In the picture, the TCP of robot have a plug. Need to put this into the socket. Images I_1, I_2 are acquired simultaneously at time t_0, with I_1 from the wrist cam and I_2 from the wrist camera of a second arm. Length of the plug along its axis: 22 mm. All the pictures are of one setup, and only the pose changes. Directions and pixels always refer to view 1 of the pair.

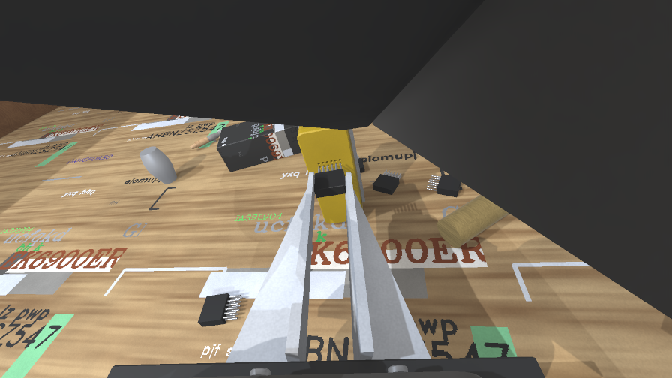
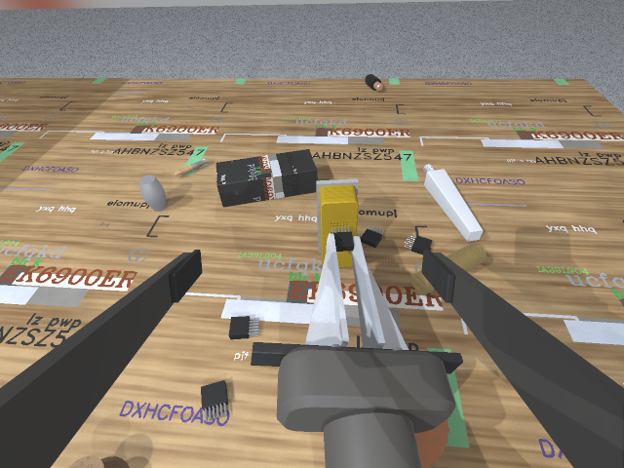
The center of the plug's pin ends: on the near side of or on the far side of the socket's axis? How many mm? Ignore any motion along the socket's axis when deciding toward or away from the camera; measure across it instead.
0 mm

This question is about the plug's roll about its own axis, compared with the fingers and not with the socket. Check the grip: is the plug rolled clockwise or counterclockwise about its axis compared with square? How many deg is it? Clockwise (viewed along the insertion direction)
12° counterclockwise

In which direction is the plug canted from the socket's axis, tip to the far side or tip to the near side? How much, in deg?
0°
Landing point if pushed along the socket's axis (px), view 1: (330, 163)
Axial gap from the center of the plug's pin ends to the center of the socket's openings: 4 mm

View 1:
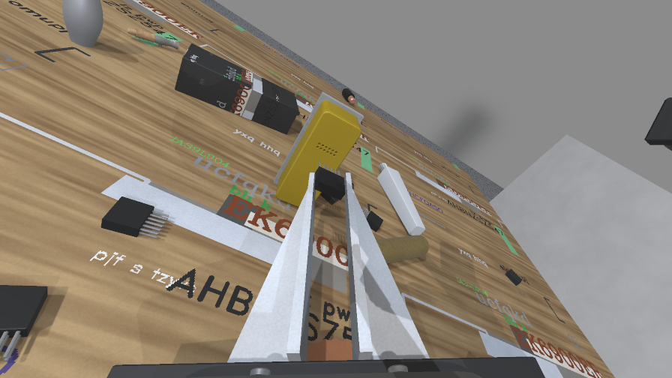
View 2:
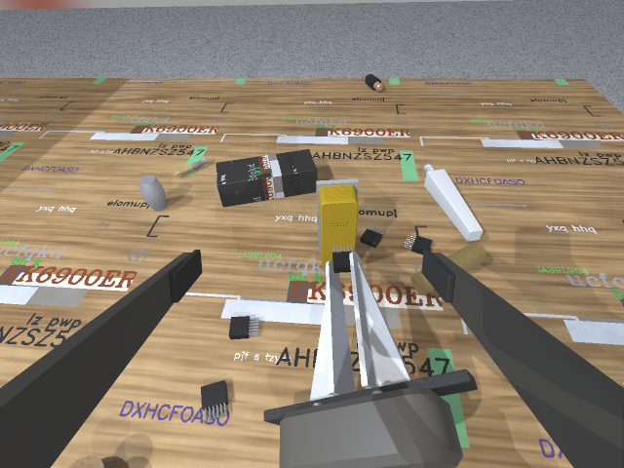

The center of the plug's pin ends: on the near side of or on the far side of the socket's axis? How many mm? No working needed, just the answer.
0 mm

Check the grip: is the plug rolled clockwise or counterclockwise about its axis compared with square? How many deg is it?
30° clockwise

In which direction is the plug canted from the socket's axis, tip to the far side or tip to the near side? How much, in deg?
0°
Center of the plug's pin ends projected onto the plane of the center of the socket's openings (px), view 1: (326, 149)
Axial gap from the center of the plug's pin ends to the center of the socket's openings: 24 mm

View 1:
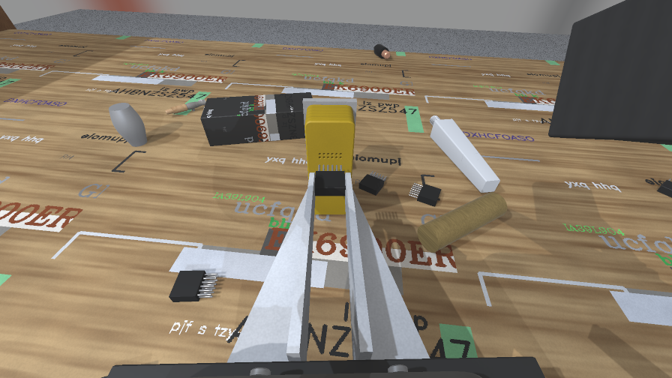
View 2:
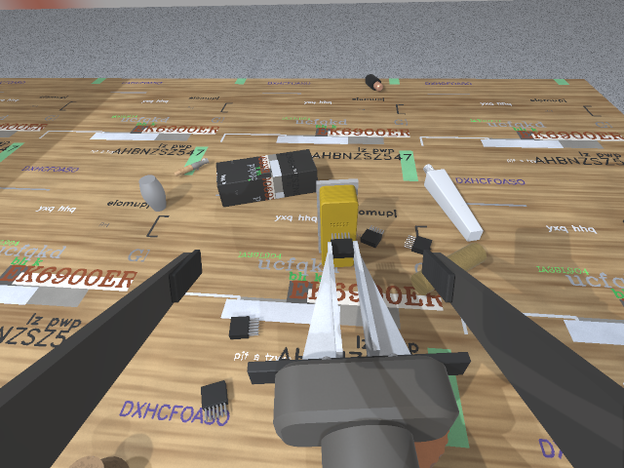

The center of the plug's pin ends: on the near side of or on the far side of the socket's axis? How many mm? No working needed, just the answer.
2 mm to the far side

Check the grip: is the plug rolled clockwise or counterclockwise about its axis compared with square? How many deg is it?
0°

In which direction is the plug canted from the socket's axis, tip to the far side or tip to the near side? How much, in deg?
1° to the far side
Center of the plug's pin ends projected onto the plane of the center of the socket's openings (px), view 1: (330, 157)
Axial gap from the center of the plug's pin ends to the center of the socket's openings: 9 mm

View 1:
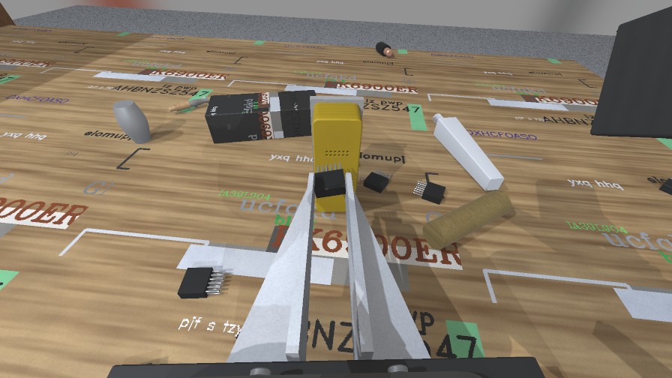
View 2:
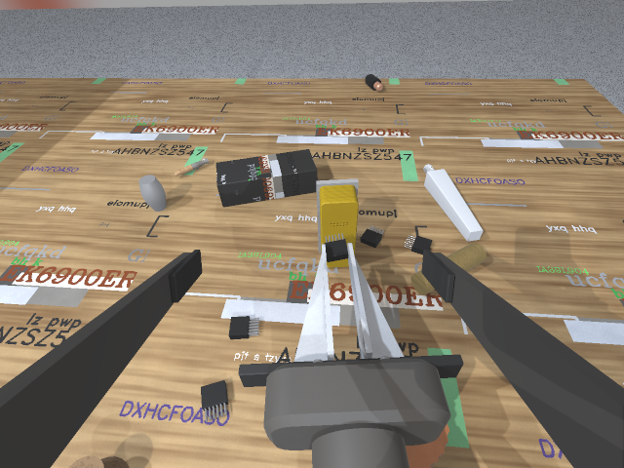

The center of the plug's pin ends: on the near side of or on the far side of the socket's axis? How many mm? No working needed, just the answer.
2 mm to the far side

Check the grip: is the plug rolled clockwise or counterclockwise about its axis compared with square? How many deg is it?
10° counterclockwise

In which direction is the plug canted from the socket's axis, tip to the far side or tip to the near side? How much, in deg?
1° to the near side
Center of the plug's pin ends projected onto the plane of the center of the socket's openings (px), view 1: (329, 155)
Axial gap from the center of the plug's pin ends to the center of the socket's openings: 11 mm
